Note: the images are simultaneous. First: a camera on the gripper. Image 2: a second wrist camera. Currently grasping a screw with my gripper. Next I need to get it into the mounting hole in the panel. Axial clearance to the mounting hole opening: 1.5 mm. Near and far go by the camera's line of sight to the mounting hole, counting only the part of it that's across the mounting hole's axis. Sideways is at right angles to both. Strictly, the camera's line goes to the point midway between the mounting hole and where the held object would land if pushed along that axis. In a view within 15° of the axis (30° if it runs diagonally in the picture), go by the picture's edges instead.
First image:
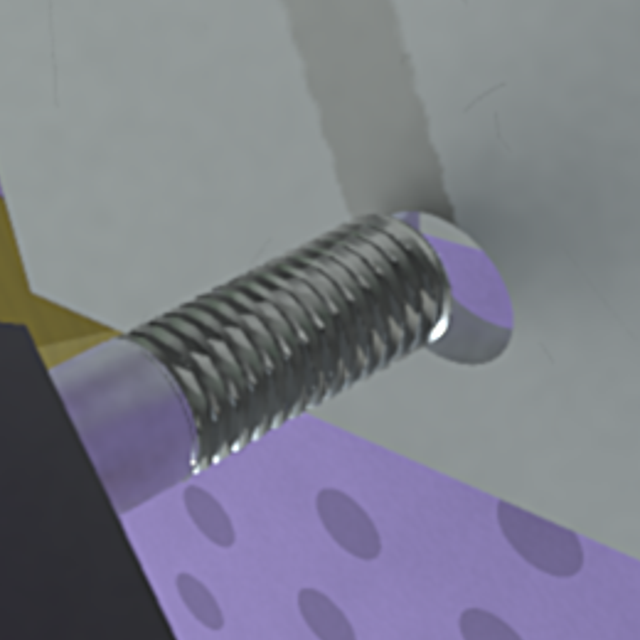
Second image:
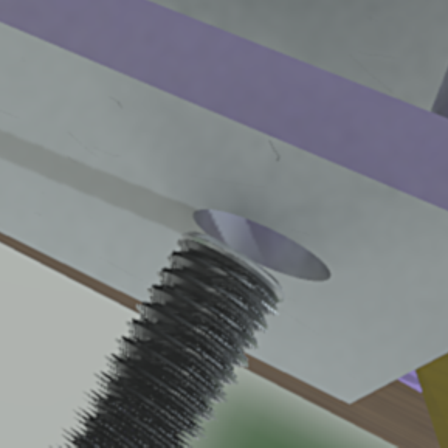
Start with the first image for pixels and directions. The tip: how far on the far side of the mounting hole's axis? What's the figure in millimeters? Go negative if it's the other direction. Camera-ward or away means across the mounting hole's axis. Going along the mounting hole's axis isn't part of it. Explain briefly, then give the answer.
The first image: tip at (396,278), mounting hole at (438,289)
The second image: tip at (234,263), mounting hole at (259,245)
Let g be the gap along the axis, d the offset away from the first image's camera, and s the offset downward in the first image
s ≈ -1.7 mm
In the first image it looks 1.3 mm out along the axis: 0.78 g + 0.62 d + 0.01 s = 1.3
In the second image it looks -1.1 mm across the axis (right is positive): 0.67 d + 0.74 s = -1.1
Solving: g = 1.5 mm, d = 0.2 mm
=> 0.2
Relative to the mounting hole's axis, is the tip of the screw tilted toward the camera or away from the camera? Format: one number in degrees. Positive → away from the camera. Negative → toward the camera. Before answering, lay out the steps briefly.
If it were straight, the screw would be seen about 53° from end-on
It's seen about 48° from end-on
Its rear end leans 53 - 48 = 5° toward the camera, so its tip points away from the camera
=> 5
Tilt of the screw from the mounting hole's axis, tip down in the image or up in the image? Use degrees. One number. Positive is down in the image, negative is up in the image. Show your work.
Tip at (396,278)
20 mm back along its center line: (114,426)
If it were straight, that would be at (122,464)
The difference has a component of 34.8 px up in the image
At about 20.65 px/mm, that's 34.8 / 20.65 = 1.7 mm
Its rear end leans asin(1.7 / 20) = 5° that way, so its tip points down in the image
=> 5
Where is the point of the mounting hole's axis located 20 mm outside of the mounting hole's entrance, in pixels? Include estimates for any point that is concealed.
(167,476)
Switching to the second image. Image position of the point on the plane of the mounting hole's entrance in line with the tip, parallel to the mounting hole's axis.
(242,243)
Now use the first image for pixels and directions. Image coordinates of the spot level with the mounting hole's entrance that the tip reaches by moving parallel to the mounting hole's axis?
(414,265)
